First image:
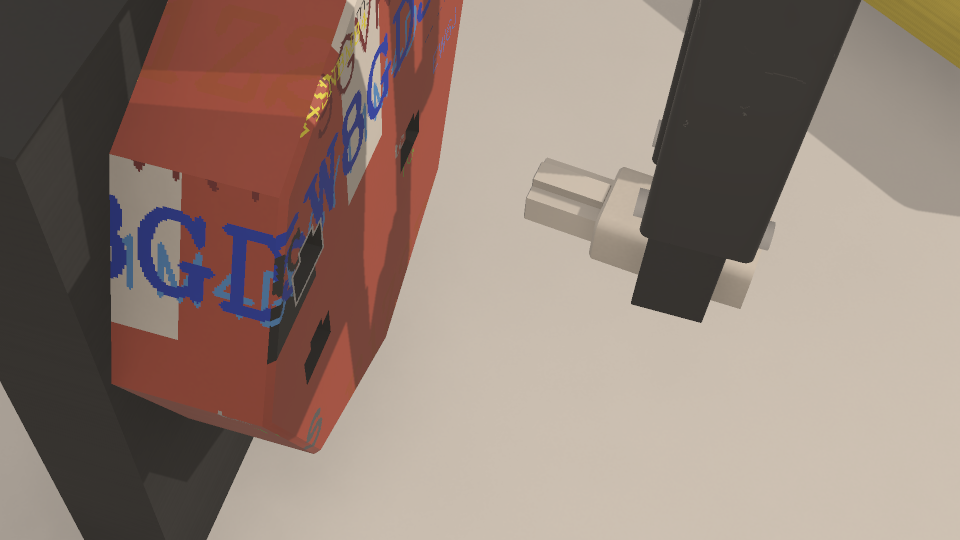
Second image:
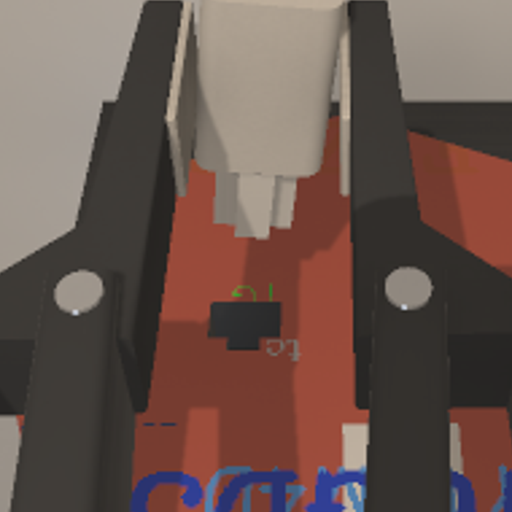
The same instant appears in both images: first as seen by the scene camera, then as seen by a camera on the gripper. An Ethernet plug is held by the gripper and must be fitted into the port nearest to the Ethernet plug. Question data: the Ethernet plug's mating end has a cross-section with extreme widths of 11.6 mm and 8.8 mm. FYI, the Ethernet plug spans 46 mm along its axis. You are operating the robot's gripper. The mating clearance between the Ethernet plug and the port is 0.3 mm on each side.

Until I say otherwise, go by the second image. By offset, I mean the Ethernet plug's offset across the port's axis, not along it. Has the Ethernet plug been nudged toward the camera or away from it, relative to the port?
Away from it
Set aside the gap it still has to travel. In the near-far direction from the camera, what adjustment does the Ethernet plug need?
Move it nearer the camera.
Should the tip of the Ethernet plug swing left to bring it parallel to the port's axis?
no
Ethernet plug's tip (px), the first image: [534, 187]
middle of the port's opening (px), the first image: [409, 140]
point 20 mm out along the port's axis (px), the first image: [503, 164]
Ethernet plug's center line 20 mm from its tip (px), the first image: [628, 219]
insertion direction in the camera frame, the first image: [-0.96, -0.25, 0.12]
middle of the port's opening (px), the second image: [245, 319]
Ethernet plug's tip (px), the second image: [253, 209]
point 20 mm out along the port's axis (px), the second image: [238, 247]
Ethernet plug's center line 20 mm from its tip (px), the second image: [261, 119]
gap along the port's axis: 27 mm
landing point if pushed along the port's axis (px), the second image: [261, 311]
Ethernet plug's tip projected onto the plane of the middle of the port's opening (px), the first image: [405, 155]
